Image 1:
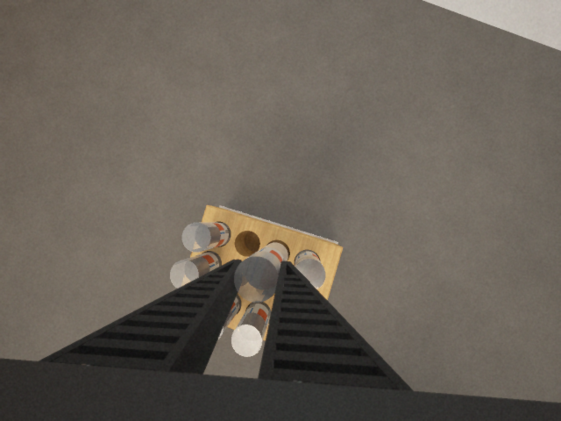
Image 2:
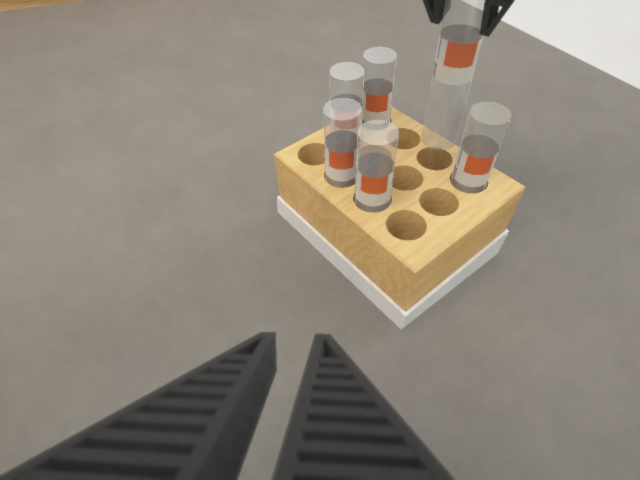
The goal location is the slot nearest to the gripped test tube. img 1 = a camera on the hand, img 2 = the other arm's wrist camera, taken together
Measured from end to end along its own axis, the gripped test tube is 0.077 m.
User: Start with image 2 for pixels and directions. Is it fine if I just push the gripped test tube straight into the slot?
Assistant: Yes. It's lined up and straight, so guide it straight in.
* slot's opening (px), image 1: (276, 253)
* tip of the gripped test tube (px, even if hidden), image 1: (275, 255)
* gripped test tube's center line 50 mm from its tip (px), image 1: (265, 267)
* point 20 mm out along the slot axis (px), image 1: (274, 256)
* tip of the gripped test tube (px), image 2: (438, 140)
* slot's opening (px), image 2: (434, 158)
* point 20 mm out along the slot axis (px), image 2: (440, 129)
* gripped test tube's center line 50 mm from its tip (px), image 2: (457, 50)
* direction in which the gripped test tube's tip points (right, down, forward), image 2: [0.04, 0.63, 0.78]
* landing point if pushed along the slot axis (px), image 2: (434, 158)
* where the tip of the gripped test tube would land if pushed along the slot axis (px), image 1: (276, 253)
